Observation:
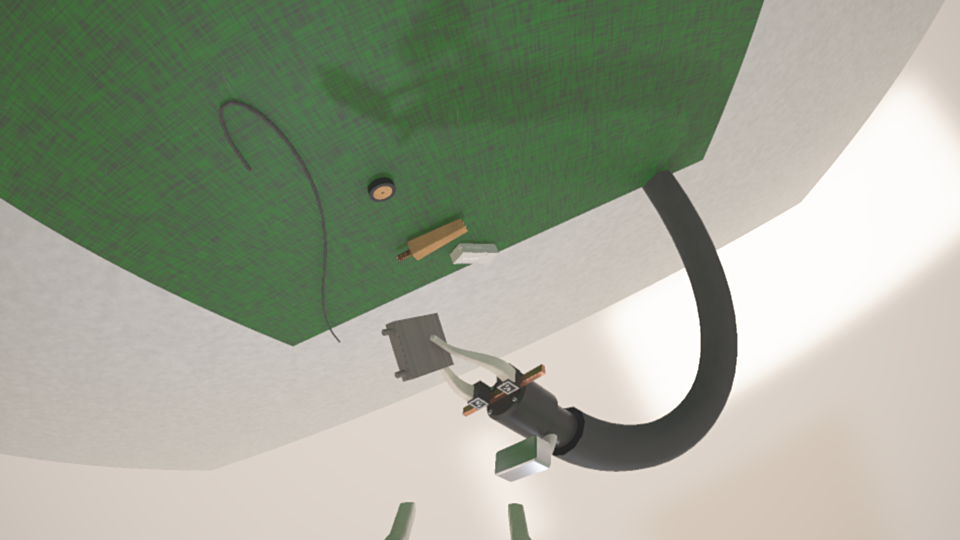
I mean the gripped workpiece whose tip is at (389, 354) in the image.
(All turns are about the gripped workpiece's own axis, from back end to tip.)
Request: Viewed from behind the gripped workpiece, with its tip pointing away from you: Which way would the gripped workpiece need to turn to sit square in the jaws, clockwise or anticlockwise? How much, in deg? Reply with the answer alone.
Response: 13° clockwise
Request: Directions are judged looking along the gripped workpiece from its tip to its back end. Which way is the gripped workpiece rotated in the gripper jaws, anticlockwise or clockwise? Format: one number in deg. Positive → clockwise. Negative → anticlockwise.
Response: 13
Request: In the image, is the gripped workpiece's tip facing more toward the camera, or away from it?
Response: toward
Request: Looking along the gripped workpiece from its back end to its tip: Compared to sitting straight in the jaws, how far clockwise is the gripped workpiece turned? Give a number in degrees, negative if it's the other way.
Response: -13
